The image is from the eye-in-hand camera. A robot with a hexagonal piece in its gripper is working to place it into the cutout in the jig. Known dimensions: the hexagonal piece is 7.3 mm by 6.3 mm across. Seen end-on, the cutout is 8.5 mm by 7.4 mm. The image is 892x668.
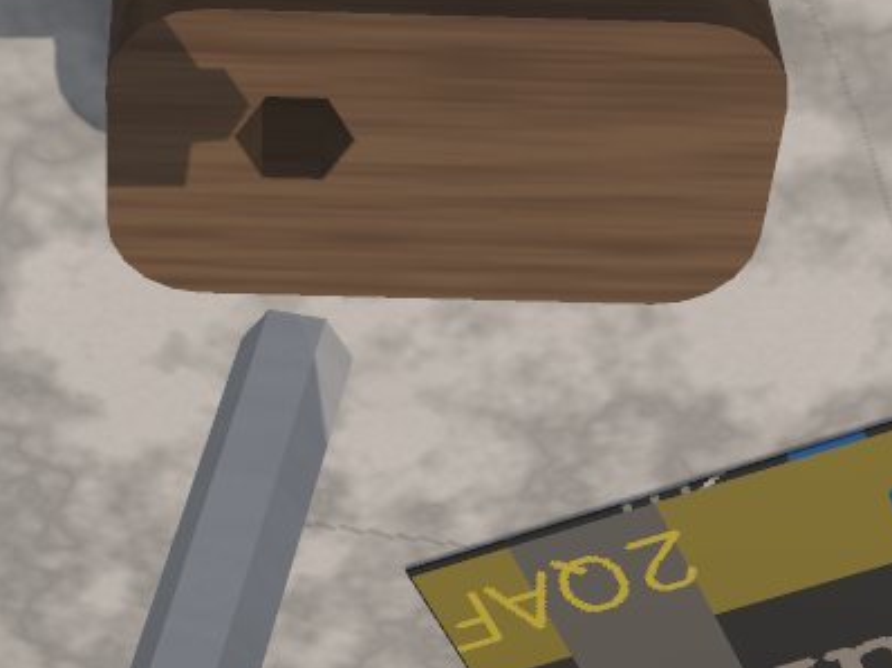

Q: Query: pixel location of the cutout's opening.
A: (294, 139)
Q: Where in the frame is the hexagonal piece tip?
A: (297, 347)
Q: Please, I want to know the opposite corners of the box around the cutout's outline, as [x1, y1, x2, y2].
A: [238, 98, 351, 180]
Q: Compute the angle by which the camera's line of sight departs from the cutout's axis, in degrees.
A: 39 degrees
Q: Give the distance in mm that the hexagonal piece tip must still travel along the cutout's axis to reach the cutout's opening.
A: 24.2 mm
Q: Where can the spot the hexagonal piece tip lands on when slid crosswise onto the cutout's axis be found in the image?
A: (297, 377)
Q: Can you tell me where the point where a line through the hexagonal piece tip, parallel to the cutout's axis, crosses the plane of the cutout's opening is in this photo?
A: (294, 110)
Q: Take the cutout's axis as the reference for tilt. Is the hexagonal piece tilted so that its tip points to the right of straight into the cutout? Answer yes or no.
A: yes
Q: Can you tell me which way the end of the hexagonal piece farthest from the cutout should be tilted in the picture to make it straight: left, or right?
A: Right
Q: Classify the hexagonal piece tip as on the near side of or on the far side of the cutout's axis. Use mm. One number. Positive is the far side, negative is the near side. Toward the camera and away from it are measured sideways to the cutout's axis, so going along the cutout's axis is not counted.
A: -2.6
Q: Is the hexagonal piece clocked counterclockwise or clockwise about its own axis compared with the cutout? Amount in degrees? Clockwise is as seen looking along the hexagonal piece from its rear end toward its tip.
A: Counterclockwise, 2 degrees
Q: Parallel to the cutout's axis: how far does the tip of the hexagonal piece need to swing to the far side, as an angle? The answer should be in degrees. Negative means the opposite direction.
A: 4
